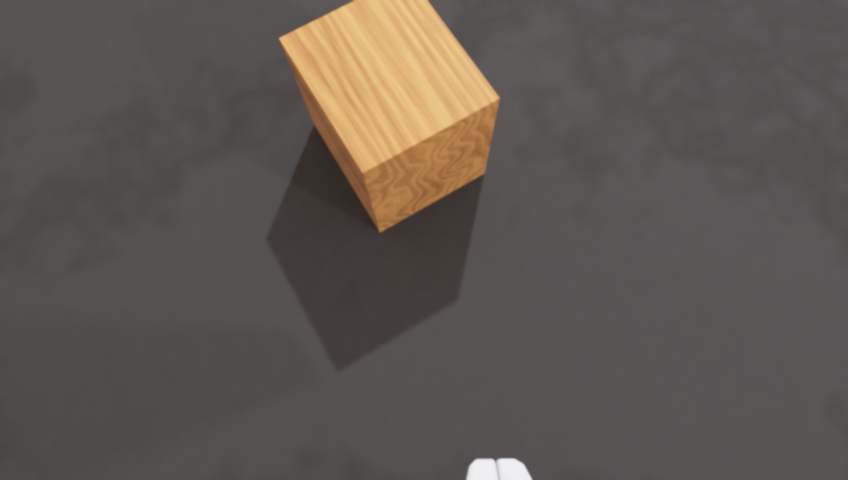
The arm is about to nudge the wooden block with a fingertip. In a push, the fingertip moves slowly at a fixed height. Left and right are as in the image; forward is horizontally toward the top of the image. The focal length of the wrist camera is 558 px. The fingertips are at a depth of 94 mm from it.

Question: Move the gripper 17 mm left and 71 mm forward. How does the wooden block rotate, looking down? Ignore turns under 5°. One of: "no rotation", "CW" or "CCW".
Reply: no rotation
